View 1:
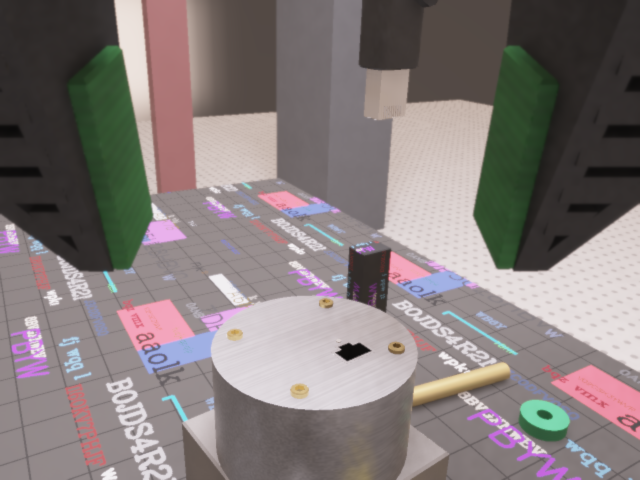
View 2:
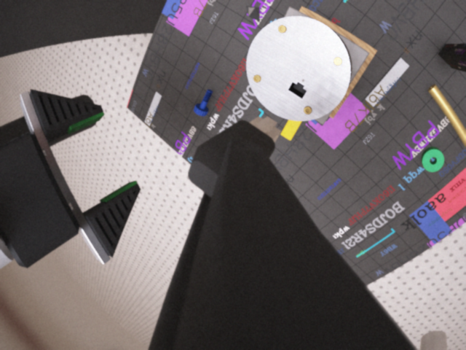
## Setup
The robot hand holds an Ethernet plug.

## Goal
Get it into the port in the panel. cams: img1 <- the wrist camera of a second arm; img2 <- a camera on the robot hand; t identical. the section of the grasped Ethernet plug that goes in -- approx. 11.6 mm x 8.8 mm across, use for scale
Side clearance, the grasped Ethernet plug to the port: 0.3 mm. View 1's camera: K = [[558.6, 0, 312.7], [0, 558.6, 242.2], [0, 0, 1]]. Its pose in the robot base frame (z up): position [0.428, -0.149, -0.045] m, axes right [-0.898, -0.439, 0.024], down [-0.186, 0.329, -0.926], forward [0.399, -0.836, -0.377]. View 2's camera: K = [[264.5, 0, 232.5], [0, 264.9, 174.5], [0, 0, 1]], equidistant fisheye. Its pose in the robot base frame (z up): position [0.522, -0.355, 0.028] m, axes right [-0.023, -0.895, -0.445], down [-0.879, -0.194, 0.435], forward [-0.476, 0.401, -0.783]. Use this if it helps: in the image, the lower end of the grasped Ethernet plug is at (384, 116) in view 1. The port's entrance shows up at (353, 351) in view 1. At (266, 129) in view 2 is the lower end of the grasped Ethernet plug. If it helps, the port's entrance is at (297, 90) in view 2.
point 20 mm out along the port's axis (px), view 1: (356, 303)
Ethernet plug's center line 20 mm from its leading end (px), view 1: (389, 50)
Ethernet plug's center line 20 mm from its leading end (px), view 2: (246, 146)
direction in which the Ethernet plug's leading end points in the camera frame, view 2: [0.47, -0.45, 0.76]
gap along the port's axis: 8.44 cm
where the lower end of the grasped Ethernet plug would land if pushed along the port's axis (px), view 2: (306, 95)
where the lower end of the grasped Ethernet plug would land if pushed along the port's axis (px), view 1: (368, 345)
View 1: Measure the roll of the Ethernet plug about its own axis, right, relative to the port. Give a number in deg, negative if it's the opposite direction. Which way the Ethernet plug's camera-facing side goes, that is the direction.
0
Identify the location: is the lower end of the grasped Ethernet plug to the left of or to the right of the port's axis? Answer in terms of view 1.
right
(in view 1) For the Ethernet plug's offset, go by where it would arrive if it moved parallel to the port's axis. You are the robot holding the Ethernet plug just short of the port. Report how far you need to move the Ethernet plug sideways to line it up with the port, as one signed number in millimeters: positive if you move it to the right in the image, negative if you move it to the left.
-5.2 mm
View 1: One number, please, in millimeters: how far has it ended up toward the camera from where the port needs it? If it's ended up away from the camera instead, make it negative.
-5.3 mm
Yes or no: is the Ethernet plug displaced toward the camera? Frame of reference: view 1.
No
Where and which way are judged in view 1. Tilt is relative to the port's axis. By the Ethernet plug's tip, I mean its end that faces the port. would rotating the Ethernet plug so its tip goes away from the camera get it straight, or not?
no
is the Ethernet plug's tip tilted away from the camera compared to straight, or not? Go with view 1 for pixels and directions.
yes
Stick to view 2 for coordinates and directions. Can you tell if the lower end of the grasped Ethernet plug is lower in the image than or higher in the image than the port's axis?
lower
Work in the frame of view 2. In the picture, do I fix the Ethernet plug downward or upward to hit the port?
Fix it upward in the picture.
